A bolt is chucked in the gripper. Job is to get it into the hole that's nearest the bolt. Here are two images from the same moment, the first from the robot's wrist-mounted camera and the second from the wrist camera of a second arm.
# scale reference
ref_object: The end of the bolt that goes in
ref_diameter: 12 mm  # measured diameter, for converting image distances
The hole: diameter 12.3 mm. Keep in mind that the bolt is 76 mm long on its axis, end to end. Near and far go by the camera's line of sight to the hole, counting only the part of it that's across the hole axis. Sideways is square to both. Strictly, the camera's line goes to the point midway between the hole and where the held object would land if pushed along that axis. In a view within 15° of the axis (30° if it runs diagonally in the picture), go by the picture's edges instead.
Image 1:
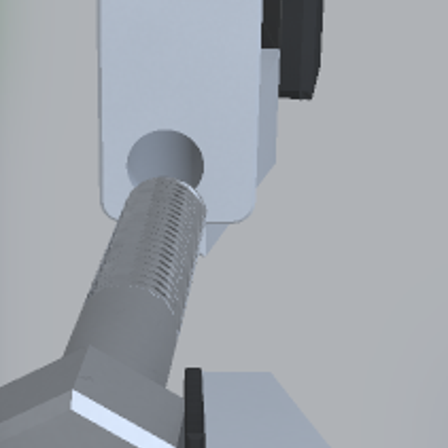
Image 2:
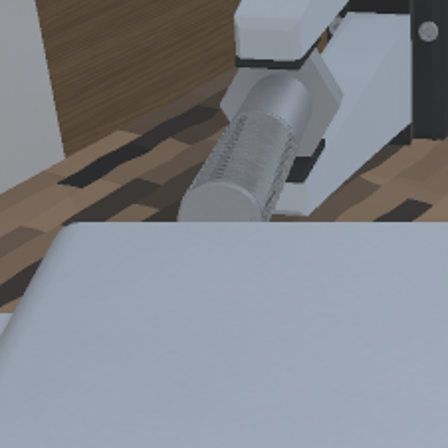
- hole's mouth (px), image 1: (165, 166)
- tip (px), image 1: (165, 214)
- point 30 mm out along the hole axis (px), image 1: (163, 239)
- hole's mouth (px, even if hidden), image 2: (154, 335)
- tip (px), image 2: (220, 223)
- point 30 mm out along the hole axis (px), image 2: (192, 224)
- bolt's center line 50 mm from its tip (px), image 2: (268, 127)
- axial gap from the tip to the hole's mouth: 29.8 mm
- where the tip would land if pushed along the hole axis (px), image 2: (186, 333)
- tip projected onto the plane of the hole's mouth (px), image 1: (167, 144)
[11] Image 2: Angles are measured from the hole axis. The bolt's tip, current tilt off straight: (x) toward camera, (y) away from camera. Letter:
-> x
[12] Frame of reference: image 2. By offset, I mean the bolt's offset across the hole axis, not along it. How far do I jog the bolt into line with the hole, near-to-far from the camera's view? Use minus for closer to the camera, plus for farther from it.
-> +1.5 mm
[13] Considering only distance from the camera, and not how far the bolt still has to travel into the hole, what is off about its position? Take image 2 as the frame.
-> It is too close to the camera
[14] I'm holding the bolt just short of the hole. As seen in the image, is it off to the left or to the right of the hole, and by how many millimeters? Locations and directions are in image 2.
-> To the right, 3.4 mm
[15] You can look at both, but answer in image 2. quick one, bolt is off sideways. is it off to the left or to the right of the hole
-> to the right
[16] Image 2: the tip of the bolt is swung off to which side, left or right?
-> left
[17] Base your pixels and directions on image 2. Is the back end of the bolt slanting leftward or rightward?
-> It slants rightward.
